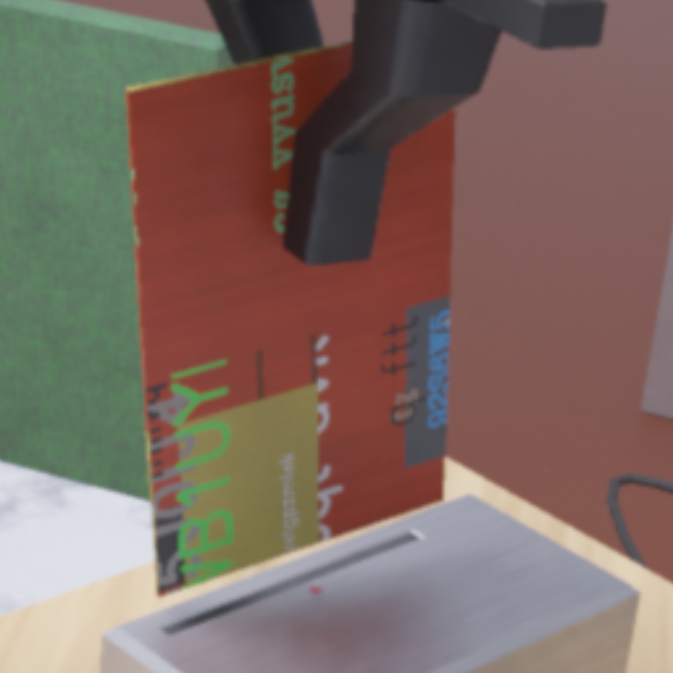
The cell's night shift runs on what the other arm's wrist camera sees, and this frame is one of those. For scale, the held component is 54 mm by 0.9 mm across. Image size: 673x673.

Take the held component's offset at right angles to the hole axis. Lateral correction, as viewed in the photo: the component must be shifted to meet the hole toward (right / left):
Left
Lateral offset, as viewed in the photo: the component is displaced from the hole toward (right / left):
Right
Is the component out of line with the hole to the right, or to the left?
right
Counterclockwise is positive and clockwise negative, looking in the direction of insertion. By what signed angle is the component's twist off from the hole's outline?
-12°
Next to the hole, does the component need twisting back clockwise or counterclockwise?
counterclockwise
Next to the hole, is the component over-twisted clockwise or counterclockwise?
clockwise
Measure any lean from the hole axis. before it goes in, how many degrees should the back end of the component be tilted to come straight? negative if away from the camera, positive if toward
-5°
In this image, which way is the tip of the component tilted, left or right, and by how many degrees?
Right, 5 degrees
